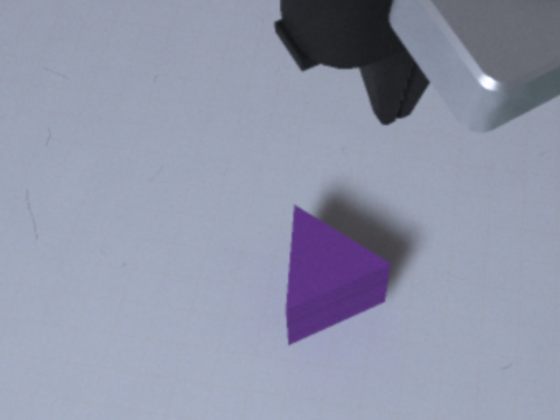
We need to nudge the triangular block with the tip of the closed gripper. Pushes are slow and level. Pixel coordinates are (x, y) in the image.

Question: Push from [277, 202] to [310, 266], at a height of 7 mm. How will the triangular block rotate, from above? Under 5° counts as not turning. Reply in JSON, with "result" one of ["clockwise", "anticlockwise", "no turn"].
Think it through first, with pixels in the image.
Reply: In the image, it goes mostly down.
The center of mass is at [323, 278]. Projected to the push's height, it's at [323, 291].
The push's line passes through the center of mass.
Pushing down, through the center of mass, slides it with almost no turn.
Answer: {"result": "no turn"}
